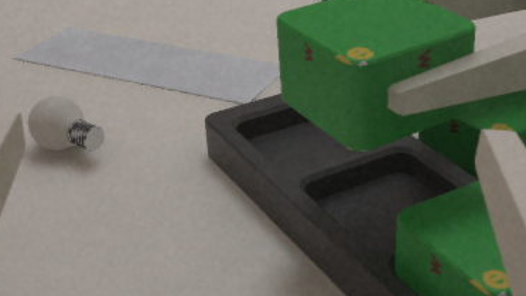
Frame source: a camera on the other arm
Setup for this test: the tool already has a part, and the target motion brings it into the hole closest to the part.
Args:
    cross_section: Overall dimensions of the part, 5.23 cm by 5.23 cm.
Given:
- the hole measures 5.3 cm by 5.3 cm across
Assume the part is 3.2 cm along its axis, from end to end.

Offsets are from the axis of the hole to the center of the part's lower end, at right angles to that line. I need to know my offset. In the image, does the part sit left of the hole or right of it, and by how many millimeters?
Left of it, 7.1 mm
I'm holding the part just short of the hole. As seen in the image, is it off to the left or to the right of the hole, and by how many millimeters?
To the left, 7.1 mm
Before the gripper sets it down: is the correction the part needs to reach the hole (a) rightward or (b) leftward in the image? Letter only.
a
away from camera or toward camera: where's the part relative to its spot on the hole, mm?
toward camera, 6.6 mm
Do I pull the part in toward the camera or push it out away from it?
Push it out away from the camera, 6.6 mm.
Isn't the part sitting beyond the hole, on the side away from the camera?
No
